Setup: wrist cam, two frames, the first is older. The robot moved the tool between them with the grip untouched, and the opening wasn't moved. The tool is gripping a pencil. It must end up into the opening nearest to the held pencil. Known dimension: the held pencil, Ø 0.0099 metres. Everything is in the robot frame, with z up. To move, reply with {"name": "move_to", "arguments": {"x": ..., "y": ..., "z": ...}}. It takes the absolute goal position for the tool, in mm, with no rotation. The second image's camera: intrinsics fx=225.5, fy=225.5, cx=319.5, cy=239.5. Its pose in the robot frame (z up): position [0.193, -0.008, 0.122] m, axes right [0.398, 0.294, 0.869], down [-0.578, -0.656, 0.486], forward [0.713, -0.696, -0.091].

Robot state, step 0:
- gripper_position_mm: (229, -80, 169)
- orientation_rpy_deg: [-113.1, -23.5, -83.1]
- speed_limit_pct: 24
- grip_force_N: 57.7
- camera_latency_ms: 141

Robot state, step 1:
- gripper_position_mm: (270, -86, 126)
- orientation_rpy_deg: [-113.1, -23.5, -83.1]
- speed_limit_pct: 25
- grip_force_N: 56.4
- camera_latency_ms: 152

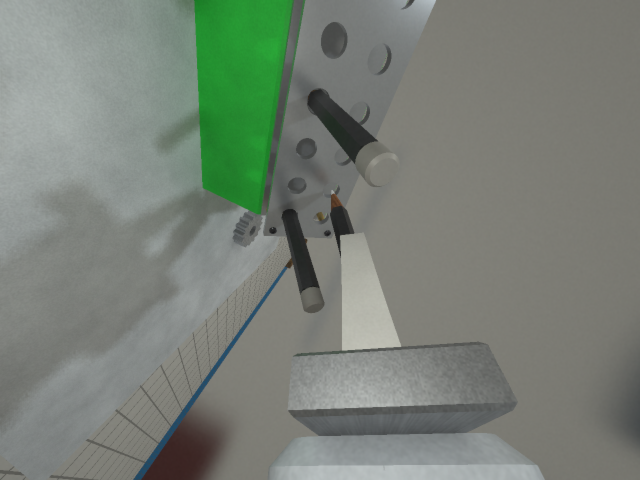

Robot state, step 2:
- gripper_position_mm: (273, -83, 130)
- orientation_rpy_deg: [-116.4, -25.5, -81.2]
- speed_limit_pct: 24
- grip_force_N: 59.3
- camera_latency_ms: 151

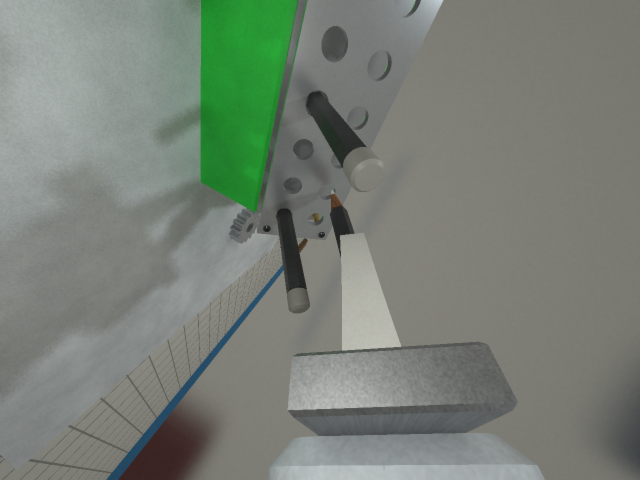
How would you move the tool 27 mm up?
{"name": "move_to", "arguments": {"x": 273, "y": -83, "z": 157}}
